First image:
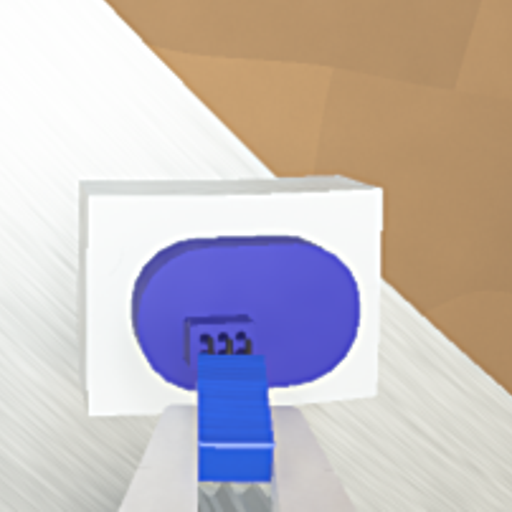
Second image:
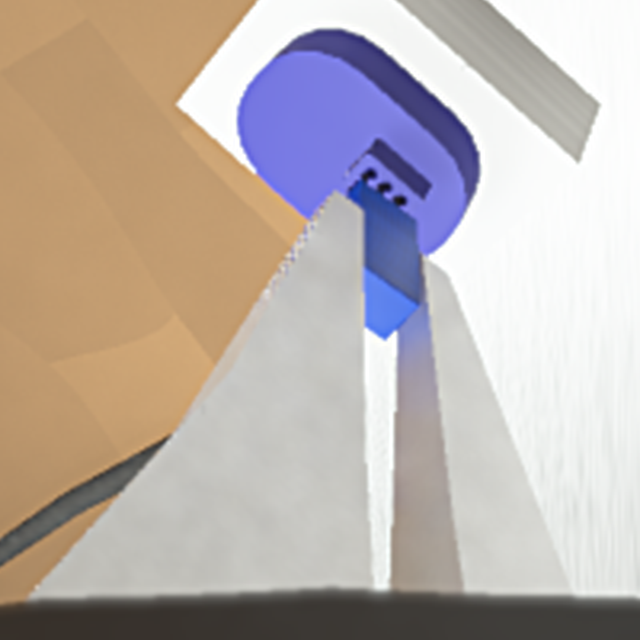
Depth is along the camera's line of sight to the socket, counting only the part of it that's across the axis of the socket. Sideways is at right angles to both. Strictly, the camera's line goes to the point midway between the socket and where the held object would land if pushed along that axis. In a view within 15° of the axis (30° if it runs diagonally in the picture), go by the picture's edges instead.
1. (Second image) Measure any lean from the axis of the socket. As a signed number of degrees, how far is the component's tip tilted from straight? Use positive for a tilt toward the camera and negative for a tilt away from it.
-13°

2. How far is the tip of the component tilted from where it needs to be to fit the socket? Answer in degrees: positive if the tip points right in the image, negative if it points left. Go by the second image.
-13°

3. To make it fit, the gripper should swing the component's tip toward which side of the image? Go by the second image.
Right

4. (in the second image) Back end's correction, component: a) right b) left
b
